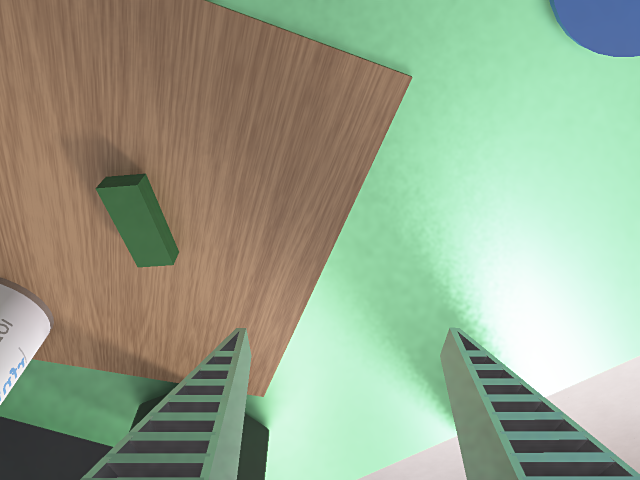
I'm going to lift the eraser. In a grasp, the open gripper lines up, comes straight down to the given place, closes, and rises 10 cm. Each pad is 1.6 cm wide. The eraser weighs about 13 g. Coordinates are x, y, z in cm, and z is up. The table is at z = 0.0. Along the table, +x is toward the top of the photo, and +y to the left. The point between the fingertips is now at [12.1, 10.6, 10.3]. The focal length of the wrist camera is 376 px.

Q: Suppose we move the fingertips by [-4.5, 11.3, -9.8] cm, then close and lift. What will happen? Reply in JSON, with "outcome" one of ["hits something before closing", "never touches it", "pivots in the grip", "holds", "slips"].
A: {"outcome": "holds"}

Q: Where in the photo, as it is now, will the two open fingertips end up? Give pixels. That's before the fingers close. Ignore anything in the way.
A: [99, 254] and [208, 254]

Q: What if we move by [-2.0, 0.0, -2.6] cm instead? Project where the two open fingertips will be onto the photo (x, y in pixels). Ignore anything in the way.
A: [263, 318] and [420, 318]

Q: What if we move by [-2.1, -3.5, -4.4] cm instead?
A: [341, 291] and [484, 291]

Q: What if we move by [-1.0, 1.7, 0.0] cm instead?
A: [205, 358] and [392, 358]

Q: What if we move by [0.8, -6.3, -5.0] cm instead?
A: [407, 234] and [561, 234]

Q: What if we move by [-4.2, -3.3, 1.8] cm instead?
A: [341, 449] and [519, 448]

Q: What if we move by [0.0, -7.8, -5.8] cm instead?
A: [432, 238] and [578, 238]

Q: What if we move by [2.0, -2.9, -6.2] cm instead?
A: [329, 198] and [482, 198]

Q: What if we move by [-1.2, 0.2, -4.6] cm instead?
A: [262, 275] and [409, 275]
